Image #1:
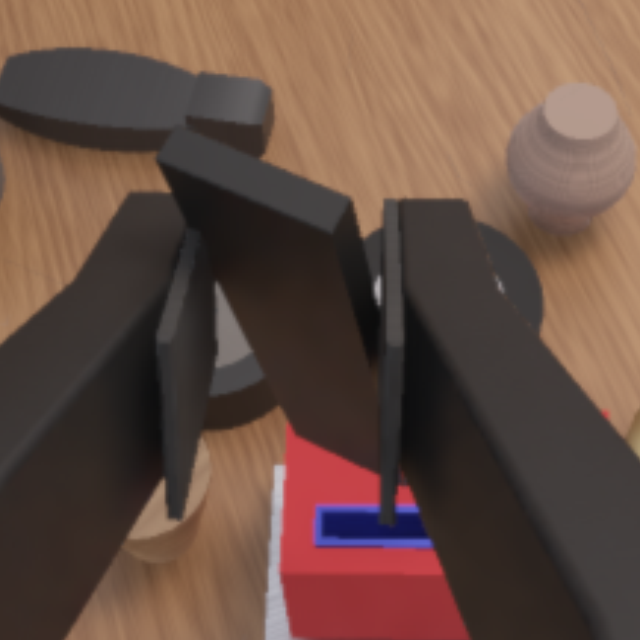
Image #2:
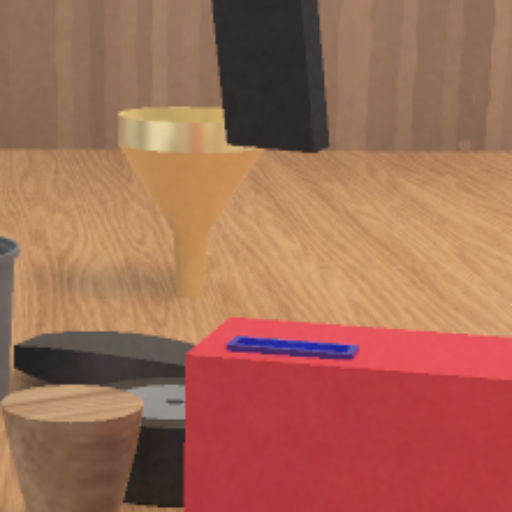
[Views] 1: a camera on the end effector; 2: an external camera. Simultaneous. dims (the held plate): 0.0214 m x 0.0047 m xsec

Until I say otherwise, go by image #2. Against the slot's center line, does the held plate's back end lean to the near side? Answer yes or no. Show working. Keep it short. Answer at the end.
If it were straight, the held plate would be seen about 83° from end-on
It's seen about 76° from end-on
Its back end leans 83 - 76 = 7° to the near side, so its bottom points to the far side
So: Yes
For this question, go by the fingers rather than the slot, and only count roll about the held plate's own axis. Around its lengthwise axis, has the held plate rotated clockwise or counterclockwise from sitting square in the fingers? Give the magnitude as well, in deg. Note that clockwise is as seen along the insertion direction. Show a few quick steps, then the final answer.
Across its bottom, its midline runs from (234,142) to (322,150)
Square in the fingers, that would run from (223,148) to (333,143)
So it's rolled about 27° clockwise
So: Clockwise, 27°
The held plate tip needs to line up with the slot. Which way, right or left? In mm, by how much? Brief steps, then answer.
Bottom at (277,146), slot at (293,344)
Gap along the axis ≈ 38.5 mm
Pushed straight in, it lands at (271,345)
Its miss has a component of 21.5 px left
Scale that way ≈ 5.08 px/mm
Offset = 21.5 / 5.08 = 4.2 mm
So: Right, 4.2 mm
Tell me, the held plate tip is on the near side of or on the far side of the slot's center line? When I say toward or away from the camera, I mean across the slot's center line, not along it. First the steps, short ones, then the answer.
Image #2: bottom at (277,146), slot at (293,344)
Image #1: bottom at (355,450), slot at (378,525)
Let g be the gap along the axis, d the offset away from image #2's camera, and s the offset to the right in image #2
s ≈ -4.2 mm
In image #2 it looks 37.2 mm out along the axis: 0.97 g + 0.23 d = 37.2
In image #1 it looks 12.6 mm out along the axis: 0.37 g + 0.91 d + 0.18 s = 12.6
Solving: g = 38.6 mm, d = -1.0 mm
So: Near side
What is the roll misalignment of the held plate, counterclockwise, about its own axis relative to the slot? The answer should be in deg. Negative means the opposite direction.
-27
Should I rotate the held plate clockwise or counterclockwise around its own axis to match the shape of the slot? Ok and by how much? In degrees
Counterclockwise, 27°
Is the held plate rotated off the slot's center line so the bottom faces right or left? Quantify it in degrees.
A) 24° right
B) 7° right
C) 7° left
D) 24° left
B
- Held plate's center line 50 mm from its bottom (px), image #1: (314,342)
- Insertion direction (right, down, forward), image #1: [0.00, 0.53, 0.85]
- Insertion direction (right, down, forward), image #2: [-0.02, 0.94, 0.34]
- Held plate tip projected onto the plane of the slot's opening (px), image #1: (358,534)
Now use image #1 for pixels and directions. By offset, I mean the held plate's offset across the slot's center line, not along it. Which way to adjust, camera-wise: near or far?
Far.
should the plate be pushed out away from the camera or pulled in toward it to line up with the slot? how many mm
pushed out away from the camera, 1.8 mm
